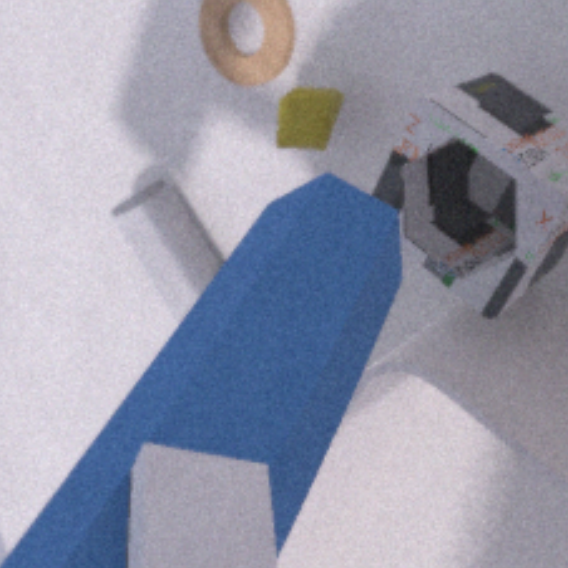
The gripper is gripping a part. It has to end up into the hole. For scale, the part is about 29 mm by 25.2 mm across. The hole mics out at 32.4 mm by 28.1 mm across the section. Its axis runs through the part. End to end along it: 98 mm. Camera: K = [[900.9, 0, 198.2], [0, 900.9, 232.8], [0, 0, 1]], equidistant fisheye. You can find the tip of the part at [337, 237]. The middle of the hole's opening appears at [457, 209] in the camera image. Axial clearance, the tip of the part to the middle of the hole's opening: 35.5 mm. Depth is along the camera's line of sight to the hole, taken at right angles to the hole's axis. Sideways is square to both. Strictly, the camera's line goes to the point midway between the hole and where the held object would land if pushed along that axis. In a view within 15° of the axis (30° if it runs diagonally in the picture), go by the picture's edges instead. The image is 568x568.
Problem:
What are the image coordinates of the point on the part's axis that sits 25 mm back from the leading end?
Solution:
[294, 313]
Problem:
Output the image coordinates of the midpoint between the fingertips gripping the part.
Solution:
[161, 532]
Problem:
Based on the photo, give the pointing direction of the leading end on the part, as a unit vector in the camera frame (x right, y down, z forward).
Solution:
[0.41, -0.50, 0.77]
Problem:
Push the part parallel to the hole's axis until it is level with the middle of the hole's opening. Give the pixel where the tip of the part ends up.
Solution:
[430, 189]
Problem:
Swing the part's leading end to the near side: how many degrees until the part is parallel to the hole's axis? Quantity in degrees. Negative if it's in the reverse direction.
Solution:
9
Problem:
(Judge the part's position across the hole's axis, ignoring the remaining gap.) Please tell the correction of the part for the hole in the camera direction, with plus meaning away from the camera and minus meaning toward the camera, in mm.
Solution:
-3.8 mm
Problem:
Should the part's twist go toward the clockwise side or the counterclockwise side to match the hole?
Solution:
counterclockwise
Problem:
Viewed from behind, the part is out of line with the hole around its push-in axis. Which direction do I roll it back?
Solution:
Counterclockwise
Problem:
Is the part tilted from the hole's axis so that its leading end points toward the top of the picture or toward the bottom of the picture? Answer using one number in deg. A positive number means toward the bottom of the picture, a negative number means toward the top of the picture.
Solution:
-19
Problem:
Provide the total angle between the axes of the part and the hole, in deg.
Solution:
21
